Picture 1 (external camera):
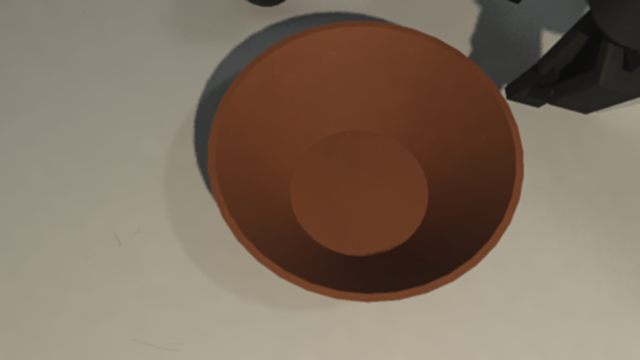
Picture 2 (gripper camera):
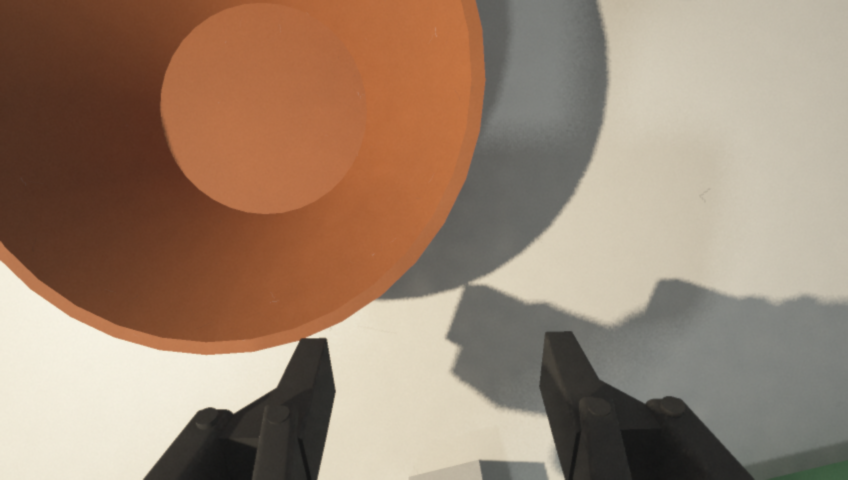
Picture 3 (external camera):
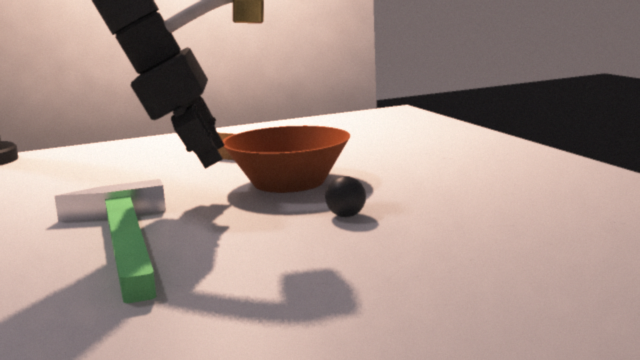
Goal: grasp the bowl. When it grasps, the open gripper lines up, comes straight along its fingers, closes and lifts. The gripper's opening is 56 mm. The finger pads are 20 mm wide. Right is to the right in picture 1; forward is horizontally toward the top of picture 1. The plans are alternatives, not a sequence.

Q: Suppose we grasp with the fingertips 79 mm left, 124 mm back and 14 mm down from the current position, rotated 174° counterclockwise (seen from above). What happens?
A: It swings in the fingers, since they grip too far from its center of mass.

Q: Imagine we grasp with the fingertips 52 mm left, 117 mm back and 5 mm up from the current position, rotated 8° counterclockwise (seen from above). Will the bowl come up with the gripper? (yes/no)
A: no

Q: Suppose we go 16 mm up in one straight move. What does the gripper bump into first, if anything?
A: Nothing
